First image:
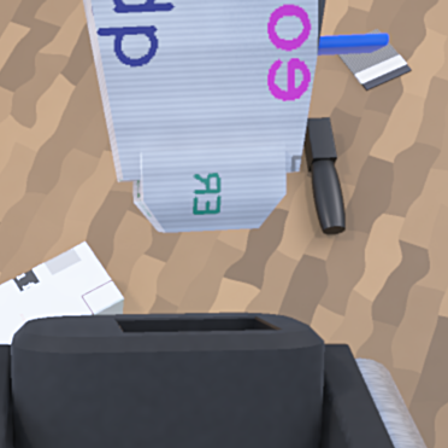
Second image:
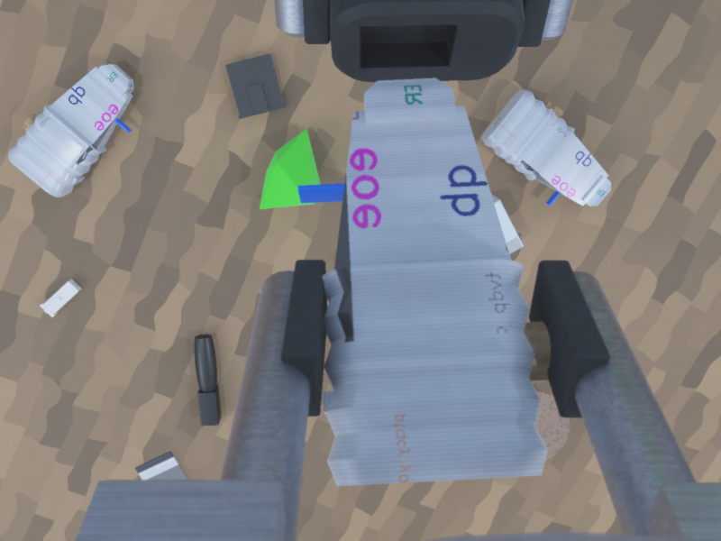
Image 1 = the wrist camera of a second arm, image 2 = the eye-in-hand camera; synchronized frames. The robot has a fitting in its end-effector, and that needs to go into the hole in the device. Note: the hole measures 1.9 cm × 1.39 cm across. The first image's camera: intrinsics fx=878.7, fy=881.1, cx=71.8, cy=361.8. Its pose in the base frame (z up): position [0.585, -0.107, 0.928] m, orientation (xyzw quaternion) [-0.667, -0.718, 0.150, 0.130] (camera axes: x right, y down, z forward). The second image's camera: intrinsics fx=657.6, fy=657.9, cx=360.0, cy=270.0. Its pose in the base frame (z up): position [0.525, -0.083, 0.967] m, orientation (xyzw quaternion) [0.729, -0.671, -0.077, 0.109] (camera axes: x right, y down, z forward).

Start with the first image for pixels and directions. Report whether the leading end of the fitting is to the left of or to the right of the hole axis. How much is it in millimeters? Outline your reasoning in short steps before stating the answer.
Leading end at [206, 229], hole at [193, 323]
Gap along the axis ≈ 12.0 mm
Pushed straight in, it lands at [205, 326]
Its miss has a component of 11.5 px right
Scale that way ≈ 7.92 px/mm
Offset = 11.5 / 7.92 = 1.5 mm
=> 1.5 mm right

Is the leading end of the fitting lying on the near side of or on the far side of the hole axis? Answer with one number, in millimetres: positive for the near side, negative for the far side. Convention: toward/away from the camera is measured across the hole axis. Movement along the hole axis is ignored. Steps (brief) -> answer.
The first image: leading end at [206, 229], hole at [193, 323]
The second image: leading end at [405, 90], hole at [406, 48]
Let g be the gap along the axis, d the offset away from the first image's camera, and s the offset to the right in the first image
s ≈ 1.5 mm
In the first image it looks 11.6 mm out along the axis: 0.99 g + 0.13 d = 11.6
In the second image it looks 7.8 mm out along the axis: 0.81 g + 0.57 d - 0.15 s = 7.8
Solving: g = 12.1 mm, d = -3.2 mm
=> 3.2

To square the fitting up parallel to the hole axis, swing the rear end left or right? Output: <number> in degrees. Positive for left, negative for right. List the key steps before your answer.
Leading end at [206, 229]
20 mm back along its center line: [202, 60]
If it were straight, that would be at [208, 60]
The difference has a component of 5.6 px left
At about 8.47 px/mm, that's 5.6 / 8.47 = 0.7 mm
Its rear end leans asin(0.7 / 20) = 2° that way, so its leading end points right
=> -2
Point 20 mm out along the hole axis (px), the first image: [195, 165]
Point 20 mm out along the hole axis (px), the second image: [410, 134]
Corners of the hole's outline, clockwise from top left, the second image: [360, 27], [457, 25], [448, 67], [361, 69]
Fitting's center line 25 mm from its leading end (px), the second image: [414, 208]
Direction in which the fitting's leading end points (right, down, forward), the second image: [-0.05, -0.95, 0.30]
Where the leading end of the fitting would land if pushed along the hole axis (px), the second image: [403, 38]
